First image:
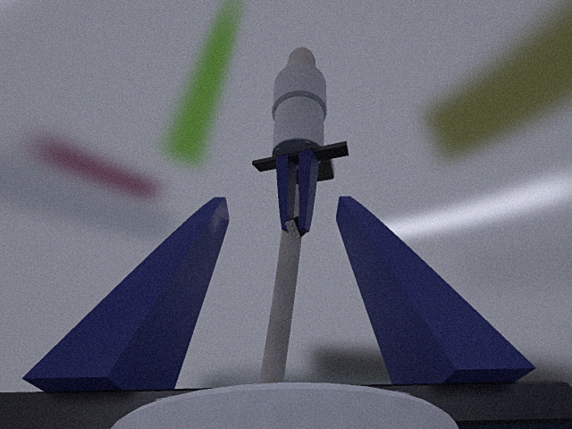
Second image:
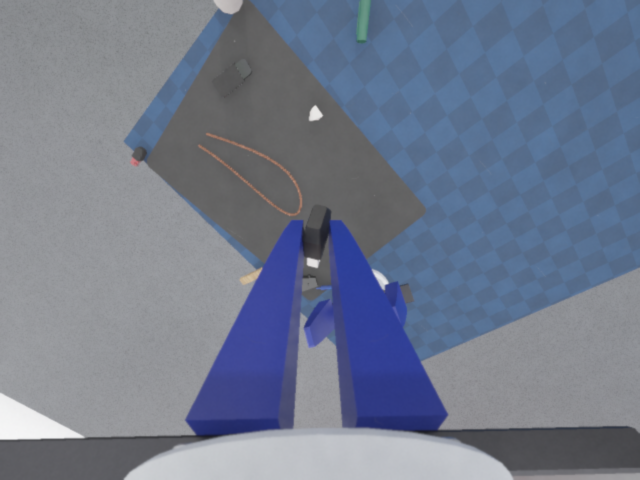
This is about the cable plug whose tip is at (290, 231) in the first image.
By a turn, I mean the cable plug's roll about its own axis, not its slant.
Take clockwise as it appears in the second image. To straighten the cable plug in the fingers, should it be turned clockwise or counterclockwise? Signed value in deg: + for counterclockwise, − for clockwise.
+16
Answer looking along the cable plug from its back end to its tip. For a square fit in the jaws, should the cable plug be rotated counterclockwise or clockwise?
Counterclockwise
